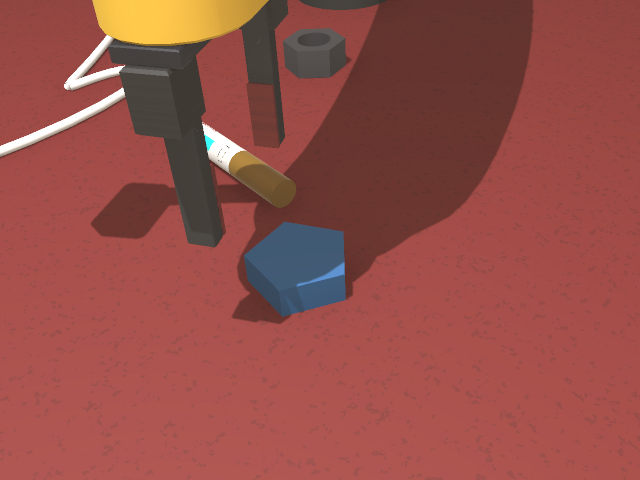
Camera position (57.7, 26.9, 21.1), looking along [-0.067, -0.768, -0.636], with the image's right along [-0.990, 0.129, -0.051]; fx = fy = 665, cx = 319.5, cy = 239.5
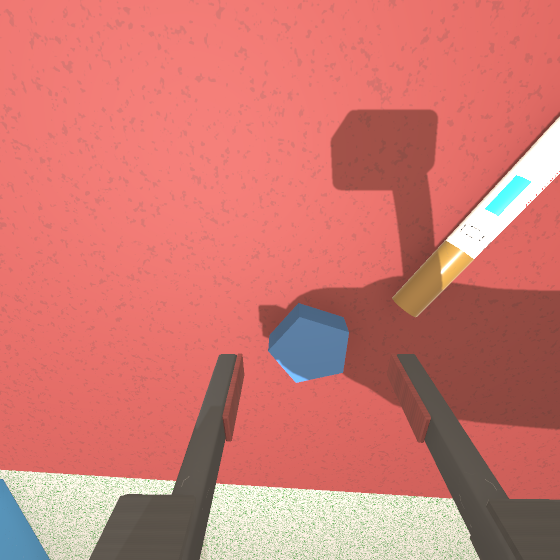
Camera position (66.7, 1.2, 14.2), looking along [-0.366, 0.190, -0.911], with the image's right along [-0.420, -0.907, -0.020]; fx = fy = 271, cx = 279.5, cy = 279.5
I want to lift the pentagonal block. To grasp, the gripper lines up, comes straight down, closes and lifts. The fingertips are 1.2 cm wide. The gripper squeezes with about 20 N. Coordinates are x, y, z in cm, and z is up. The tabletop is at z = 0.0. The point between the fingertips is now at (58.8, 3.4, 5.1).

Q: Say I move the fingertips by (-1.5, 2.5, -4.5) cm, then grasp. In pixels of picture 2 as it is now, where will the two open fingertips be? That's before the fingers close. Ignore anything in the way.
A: (230, 343) and (330, 343)

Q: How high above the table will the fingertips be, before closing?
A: 0.5 cm

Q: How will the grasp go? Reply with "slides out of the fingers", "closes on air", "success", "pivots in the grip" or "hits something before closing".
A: hits something before closing
